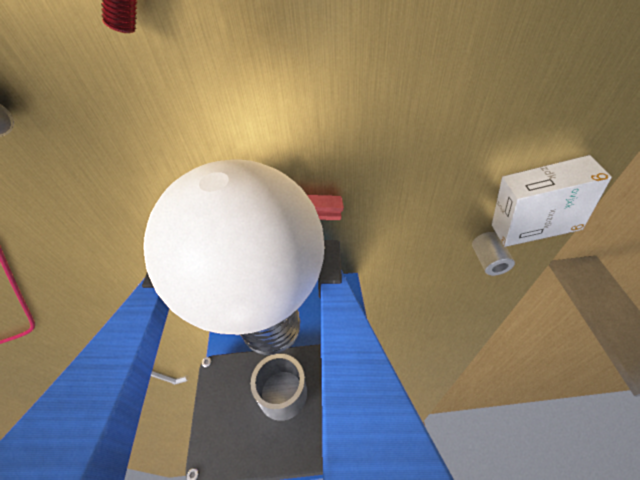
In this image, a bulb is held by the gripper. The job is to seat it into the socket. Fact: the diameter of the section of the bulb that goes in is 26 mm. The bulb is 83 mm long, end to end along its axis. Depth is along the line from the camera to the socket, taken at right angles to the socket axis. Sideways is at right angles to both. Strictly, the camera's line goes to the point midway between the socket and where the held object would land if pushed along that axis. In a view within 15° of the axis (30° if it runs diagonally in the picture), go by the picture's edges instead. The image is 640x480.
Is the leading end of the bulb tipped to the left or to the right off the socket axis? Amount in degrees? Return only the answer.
right, 2°
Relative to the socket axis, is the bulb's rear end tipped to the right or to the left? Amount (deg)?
left, 2°
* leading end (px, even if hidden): [272, 327]
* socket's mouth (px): [277, 380]
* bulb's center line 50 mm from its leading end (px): [245, 260]
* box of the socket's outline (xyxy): [255, 357, 299, 404]
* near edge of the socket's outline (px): [285, 402]
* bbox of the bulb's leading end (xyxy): [245, 303, 298, 353]
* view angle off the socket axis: 19°
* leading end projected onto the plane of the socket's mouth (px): [288, 378]
